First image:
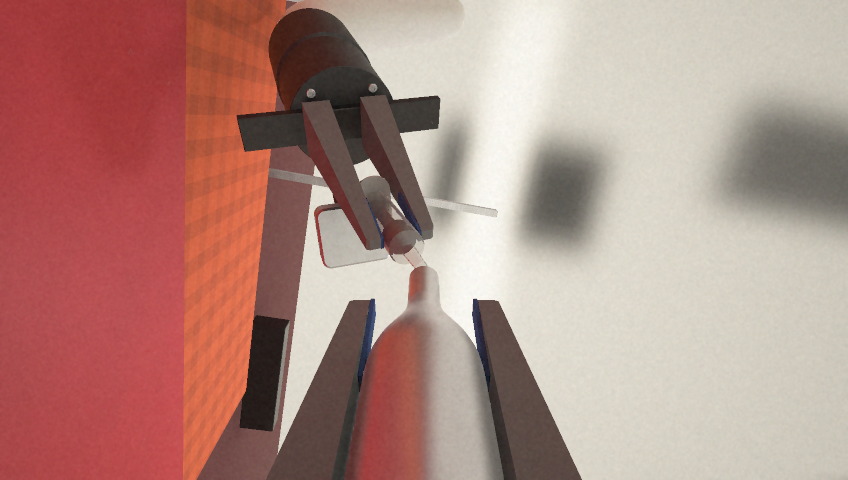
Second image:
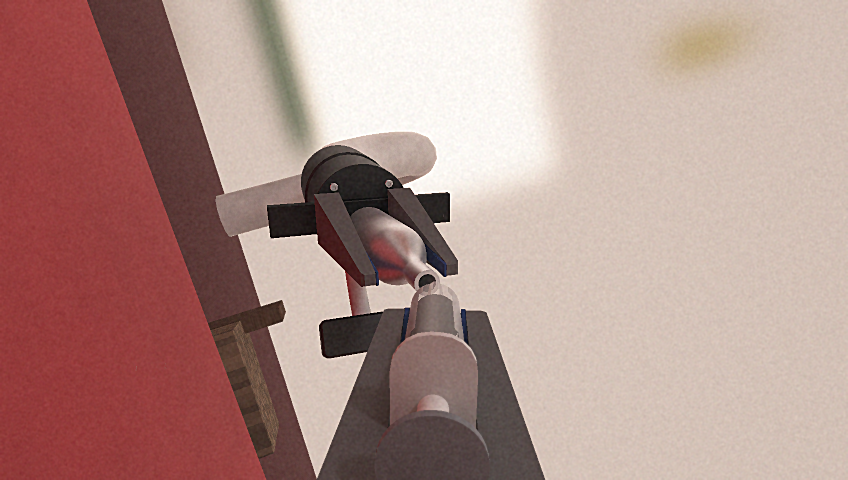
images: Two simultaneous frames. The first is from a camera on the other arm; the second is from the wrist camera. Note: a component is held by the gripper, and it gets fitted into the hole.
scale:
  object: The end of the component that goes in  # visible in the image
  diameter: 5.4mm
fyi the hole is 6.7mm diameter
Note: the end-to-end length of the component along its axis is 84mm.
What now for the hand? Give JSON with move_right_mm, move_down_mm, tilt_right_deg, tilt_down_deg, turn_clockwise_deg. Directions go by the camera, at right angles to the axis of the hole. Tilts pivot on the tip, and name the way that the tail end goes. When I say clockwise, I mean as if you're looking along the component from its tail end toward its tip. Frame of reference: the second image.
{"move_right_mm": 0.9, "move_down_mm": 1.9, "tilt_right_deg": 19, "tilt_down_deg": -1, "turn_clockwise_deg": 0}
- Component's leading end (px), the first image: [421, 267]
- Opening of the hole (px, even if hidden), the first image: [423, 279]
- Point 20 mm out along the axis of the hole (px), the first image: [423, 252]
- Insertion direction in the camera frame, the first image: [0.00, 0.41, -0.91]
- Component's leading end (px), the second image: [435, 287]
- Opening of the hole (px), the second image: [427, 283]
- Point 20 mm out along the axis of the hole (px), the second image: [446, 300]
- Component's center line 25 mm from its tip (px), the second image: [434, 316]
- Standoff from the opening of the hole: 12 mm
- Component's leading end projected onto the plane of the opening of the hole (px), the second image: [424, 278]
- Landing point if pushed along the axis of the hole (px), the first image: [421, 284]
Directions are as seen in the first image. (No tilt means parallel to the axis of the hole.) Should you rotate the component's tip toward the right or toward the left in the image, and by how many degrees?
Toward the left, 19.3°
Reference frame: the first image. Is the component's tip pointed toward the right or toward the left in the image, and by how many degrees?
Toward the right, 19.3°
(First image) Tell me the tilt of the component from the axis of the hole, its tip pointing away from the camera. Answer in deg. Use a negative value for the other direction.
0.1
